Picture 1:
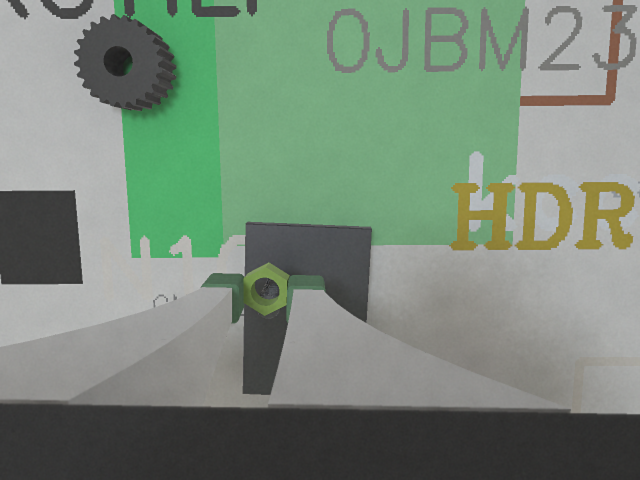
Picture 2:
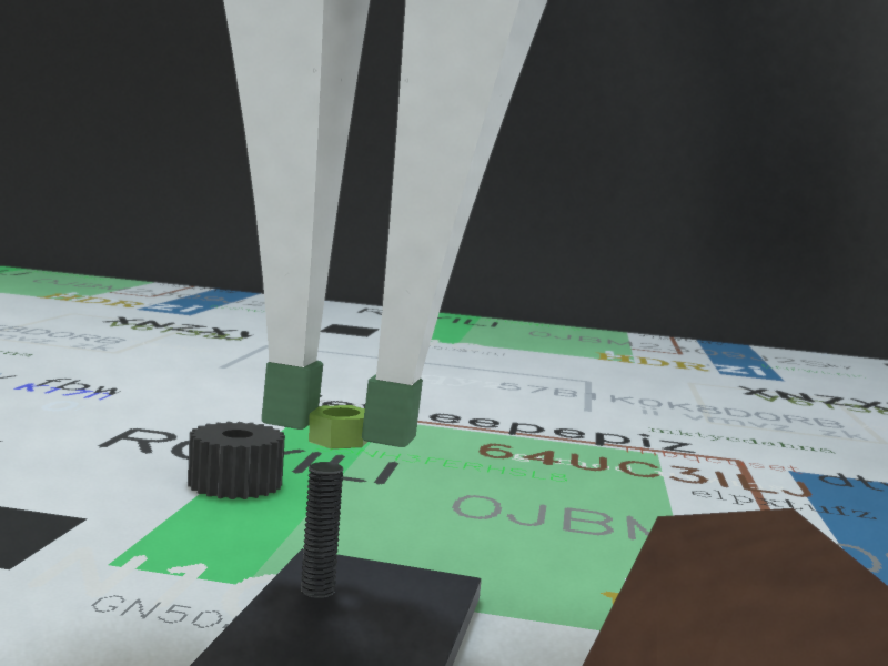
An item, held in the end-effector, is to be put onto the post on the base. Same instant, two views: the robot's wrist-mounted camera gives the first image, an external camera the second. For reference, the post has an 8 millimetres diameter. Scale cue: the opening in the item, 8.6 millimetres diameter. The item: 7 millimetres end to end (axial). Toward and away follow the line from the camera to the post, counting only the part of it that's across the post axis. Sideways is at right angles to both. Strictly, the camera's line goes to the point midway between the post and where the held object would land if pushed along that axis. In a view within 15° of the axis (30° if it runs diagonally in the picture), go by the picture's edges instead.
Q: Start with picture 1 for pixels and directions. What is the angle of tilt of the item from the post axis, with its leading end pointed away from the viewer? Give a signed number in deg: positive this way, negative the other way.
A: -1
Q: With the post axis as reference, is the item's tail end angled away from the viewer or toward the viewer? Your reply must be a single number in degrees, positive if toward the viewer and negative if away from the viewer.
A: -1
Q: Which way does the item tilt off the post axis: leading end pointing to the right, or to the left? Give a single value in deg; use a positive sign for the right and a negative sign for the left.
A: 2
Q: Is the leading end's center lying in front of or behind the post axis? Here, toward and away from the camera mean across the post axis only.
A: In front
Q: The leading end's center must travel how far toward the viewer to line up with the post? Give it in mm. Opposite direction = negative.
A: -7.7
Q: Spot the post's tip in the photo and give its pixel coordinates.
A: (267, 307)
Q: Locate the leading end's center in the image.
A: (268, 285)
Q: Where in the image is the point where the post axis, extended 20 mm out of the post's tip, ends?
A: (259, 328)
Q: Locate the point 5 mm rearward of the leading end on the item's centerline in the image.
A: (266, 290)
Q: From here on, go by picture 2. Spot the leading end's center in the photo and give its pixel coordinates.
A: (340, 440)
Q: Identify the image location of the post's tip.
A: (326, 466)
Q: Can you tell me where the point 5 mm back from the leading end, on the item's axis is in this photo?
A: (341, 419)
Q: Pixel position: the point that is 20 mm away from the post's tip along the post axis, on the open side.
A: (332, 379)
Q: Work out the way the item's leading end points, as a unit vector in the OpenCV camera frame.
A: [-0.04, 0.99, 0.16]
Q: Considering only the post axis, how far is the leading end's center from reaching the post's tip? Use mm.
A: 3.9 mm
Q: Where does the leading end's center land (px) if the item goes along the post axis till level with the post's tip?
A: (339, 457)
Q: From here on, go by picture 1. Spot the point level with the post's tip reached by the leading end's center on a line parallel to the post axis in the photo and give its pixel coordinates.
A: (270, 282)
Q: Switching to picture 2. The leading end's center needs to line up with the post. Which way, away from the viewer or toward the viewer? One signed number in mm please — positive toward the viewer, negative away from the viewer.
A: 7.5
